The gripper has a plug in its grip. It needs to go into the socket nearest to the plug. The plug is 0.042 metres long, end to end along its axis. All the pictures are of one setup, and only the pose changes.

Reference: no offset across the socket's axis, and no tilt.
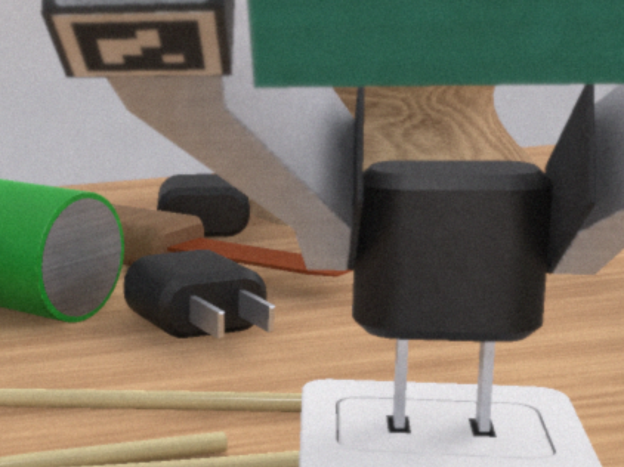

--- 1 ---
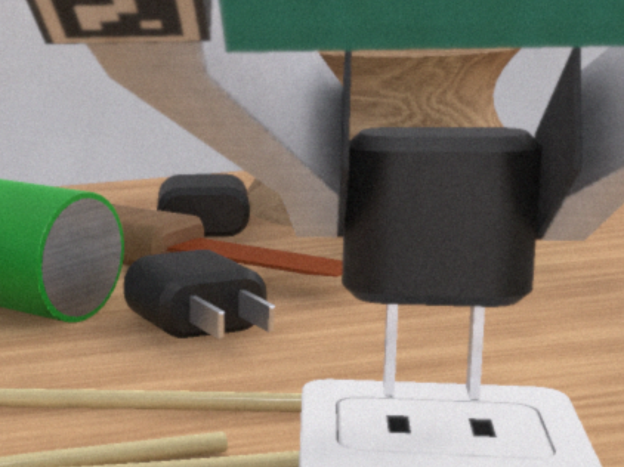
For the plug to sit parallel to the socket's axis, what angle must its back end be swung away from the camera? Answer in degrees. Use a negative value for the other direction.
-2

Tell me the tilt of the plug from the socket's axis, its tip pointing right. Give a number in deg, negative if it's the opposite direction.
0
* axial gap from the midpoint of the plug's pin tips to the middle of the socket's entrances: 5.4 mm

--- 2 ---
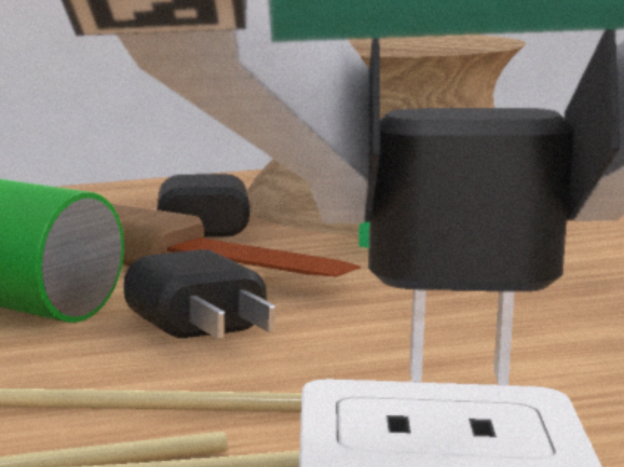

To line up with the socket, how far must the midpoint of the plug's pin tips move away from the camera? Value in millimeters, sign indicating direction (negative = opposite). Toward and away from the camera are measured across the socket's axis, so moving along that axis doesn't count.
+1.2

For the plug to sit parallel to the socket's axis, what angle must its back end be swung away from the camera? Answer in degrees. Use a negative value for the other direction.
0

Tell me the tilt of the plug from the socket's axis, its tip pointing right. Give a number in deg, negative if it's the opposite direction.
0
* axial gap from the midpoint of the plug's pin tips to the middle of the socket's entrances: 8.5 mm

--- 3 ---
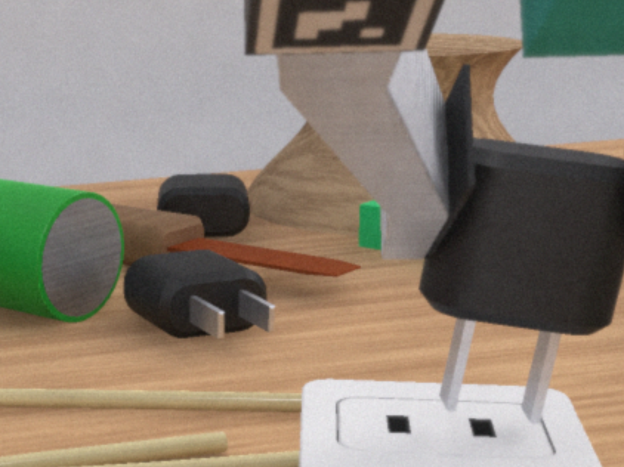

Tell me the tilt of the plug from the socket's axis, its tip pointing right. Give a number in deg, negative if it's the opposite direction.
-9
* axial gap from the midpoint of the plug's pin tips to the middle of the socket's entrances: 2.9 mm

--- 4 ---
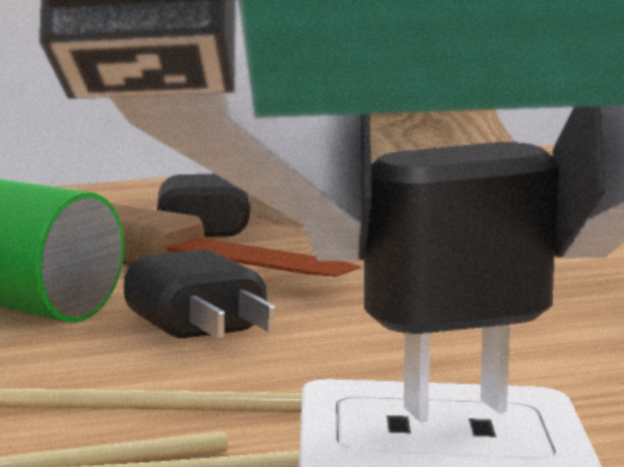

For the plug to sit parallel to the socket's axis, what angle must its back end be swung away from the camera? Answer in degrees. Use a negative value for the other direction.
+2

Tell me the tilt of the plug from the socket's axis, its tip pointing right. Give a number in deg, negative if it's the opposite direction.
+1
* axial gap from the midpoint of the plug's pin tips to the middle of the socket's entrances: 2.4 mm

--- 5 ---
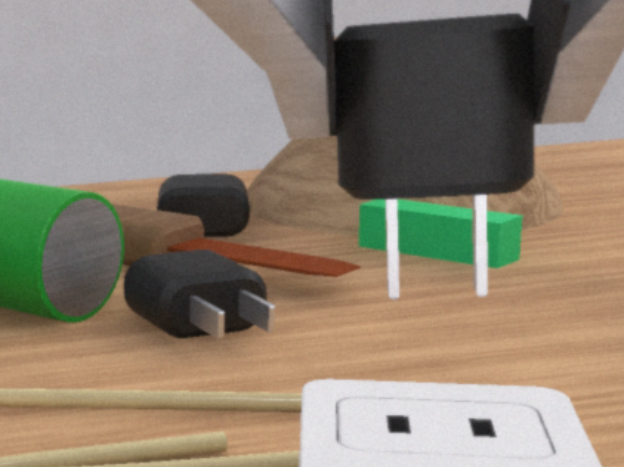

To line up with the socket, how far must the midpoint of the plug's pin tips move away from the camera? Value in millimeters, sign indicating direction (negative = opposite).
+2.9

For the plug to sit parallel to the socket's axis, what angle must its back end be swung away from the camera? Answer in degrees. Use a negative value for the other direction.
-4

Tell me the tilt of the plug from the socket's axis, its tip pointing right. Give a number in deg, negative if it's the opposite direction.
+4
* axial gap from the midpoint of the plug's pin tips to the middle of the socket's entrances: 22.4 mm
